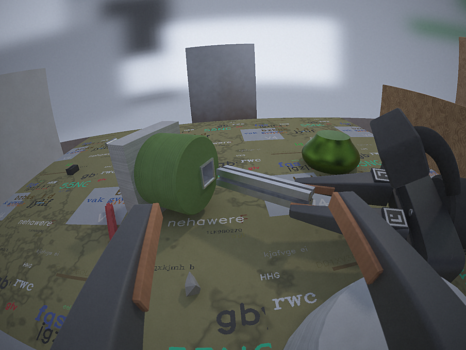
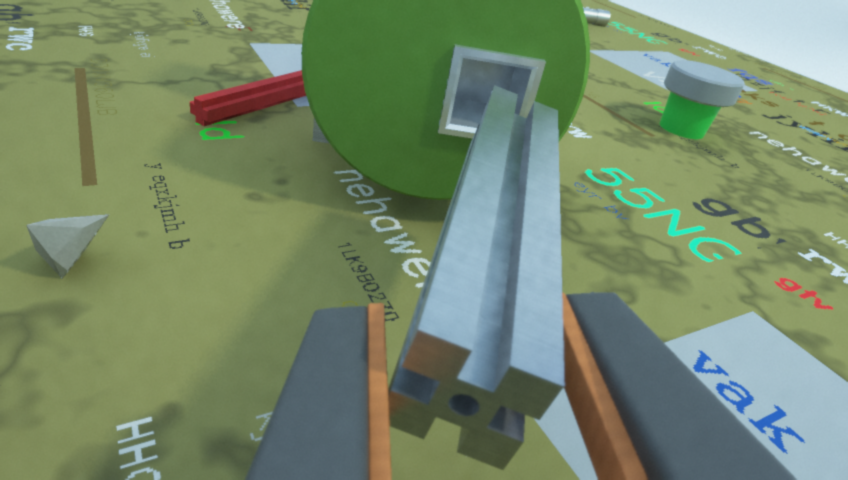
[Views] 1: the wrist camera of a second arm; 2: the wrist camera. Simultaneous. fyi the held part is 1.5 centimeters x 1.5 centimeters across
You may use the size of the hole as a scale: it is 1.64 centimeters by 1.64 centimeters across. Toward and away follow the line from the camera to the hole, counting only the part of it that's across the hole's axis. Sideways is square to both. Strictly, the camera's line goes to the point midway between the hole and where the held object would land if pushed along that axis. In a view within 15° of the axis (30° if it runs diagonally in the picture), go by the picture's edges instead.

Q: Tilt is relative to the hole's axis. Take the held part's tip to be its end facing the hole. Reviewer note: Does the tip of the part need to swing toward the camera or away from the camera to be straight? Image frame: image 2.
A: The tip needs to swing 6° toward the camera.
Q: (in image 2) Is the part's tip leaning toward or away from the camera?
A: It's leaning away from the camera.
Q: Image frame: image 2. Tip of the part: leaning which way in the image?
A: Right
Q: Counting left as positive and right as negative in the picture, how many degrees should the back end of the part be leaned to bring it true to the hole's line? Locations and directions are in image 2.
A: -10°
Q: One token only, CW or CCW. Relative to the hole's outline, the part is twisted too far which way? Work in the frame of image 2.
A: CW
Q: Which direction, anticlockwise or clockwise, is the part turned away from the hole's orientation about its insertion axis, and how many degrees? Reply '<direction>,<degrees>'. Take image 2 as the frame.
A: clockwise,9
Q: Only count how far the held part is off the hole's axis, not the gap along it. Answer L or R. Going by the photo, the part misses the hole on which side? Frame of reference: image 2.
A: R
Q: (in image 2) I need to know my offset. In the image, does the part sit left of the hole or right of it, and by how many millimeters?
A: Right of it, 3.0 mm
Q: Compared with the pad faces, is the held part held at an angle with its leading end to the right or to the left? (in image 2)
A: right
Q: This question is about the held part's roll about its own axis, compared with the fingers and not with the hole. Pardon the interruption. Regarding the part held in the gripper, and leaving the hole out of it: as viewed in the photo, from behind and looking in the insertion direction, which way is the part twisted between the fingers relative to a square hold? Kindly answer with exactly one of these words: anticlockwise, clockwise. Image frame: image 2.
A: clockwise
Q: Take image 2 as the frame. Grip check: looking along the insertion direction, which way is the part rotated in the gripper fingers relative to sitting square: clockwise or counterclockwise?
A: Clockwise
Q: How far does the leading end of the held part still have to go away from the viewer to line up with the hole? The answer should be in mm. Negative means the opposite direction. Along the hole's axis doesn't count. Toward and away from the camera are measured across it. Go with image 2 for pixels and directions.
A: -4.3
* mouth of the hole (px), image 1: (208, 173)
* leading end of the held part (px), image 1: (221, 174)
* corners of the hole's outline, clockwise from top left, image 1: (202, 168), (212, 161), (214, 177), (205, 185)
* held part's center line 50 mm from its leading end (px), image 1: (272, 189)
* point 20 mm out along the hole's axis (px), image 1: (229, 176)
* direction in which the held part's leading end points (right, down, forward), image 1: [-0.81, -0.22, 0.55]
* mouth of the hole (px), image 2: (489, 98)
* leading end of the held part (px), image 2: (512, 127)
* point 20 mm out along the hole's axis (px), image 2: (499, 132)
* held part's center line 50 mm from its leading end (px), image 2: (492, 244)
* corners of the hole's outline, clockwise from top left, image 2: (463, 59), (532, 70), (514, 135), (449, 125)
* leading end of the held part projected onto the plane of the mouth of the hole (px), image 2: (506, 110)
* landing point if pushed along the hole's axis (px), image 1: (211, 173)
